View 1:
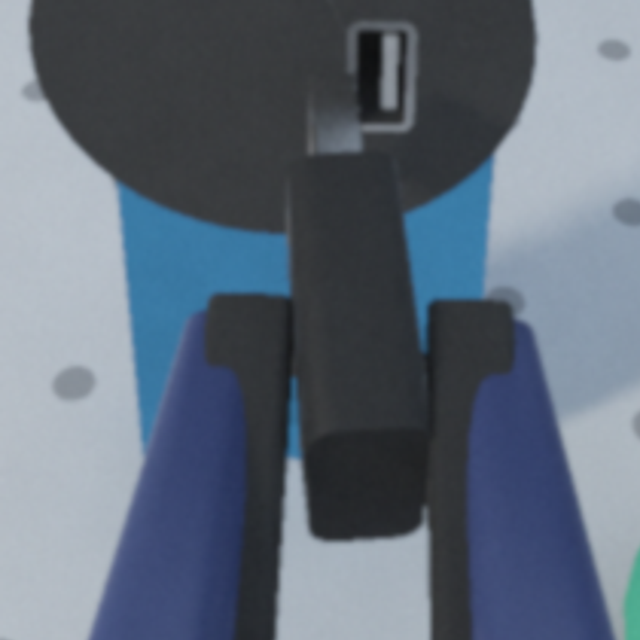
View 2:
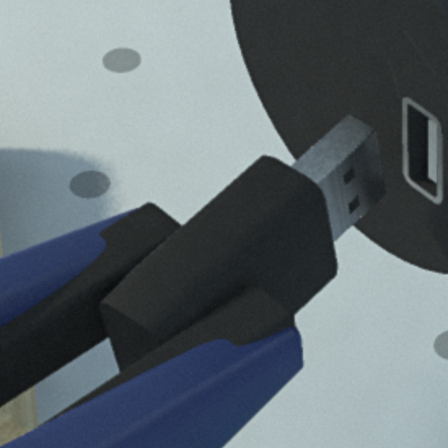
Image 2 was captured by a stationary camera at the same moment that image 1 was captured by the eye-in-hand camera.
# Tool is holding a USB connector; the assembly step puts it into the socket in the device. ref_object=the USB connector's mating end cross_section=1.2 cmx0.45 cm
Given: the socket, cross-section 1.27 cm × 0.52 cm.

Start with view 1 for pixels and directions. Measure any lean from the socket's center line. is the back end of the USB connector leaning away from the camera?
yes
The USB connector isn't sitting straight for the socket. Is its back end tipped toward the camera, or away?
Away
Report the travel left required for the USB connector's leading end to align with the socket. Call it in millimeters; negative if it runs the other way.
-5
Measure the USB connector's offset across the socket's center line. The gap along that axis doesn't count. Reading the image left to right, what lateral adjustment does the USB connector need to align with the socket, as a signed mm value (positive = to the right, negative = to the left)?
+5 mm
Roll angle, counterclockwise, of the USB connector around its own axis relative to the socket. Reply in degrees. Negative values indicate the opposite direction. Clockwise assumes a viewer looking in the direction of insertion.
0
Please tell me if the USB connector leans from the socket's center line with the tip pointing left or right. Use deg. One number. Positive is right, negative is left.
-6
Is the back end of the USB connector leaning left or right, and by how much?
Right, 6°
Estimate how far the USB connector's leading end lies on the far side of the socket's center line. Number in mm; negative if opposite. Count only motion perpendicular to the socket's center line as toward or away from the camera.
1
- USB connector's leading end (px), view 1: [331, 112]
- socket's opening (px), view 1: [381, 77]
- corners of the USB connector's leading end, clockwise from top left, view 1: [308, 72], [354, 70], [352, 151], [308, 153]
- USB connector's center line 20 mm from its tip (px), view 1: [347, 282]
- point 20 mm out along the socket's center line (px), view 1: [380, 222]
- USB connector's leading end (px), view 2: [368, 153]
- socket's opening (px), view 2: [422, 151]
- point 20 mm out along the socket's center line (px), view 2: [297, 231]
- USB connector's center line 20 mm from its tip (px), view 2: [256, 256]
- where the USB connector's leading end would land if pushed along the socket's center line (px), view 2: [394, 137]
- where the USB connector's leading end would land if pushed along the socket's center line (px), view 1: [332, 84]
